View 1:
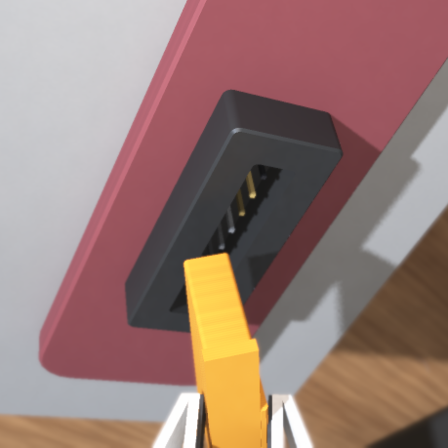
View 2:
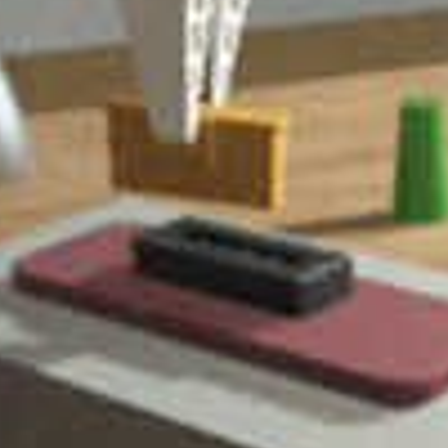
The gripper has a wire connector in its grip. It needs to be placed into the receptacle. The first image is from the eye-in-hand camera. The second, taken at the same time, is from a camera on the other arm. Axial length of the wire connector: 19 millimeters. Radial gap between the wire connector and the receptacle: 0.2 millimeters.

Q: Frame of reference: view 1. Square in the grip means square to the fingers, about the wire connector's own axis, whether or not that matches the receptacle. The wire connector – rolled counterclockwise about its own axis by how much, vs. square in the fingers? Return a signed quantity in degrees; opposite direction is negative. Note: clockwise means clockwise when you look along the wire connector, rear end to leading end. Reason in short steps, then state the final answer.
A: Across its leading end, its midline runs from [191, 338] to [232, 329]
Square in the fingers, that would run from [191, 337] to [232, 330]
So it's rolled about 1° counterclockwise
Answer: 1

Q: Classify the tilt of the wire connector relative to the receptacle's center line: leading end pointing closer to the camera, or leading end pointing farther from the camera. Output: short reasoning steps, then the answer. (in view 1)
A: If it were straight, the wire connector would be seen about 57° from end-on
It's seen about 52° from end-on
Its rear end leans 57 - 52 = 5° closer to the camera, so its leading end points farther from the camera
Answer: Farther

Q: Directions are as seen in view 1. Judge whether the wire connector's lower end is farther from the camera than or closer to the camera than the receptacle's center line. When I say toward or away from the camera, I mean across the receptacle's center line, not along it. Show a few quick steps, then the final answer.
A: View 1: leading end at [212, 334], receptacle at [228, 246]
View 2: leading end at [196, 195], receptacle at [238, 245]
Let g be the gap along the axis, d the offset away from view 1's camera, and s the offset to the right in view 1
s ≈ -4.7 mm
In view 1 it looks 13.3 mm out along the axis: 0.78 g + 0.63 d + 0.01 s = 13.3
In view 2 it looks -8.2 mm across the axis (right is positive): -0.97 d - 0.26 s = -8.2
Solving: g = 9.3 mm, d = 9.7 mm
Answer: Farther

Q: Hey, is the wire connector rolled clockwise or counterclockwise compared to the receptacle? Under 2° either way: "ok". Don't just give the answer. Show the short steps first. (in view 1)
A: Across its leading end, its midline runs from [191, 338] to [232, 329]
Matched to the receptacle, that would run from [192, 332] to [231, 335]
So it's rolled about 24° counterclockwise
Answer: Counterclockwise

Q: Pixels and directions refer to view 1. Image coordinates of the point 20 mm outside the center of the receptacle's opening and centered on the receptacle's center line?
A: [247, 352]

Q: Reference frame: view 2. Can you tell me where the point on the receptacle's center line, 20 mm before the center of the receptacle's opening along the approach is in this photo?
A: [232, 153]

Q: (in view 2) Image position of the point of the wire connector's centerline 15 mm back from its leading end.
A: [195, 127]

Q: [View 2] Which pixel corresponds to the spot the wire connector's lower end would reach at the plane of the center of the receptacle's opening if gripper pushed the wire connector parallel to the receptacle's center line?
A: [199, 236]

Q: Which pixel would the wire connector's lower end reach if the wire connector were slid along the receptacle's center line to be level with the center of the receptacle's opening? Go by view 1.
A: [205, 287]

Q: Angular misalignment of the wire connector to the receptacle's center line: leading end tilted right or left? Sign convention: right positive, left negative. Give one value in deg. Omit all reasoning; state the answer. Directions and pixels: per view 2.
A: -4

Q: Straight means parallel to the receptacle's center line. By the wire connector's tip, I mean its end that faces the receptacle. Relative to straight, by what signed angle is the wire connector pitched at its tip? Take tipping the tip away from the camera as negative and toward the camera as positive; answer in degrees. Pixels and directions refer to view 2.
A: -5°

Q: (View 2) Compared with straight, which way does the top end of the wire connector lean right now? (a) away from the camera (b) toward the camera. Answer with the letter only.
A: b
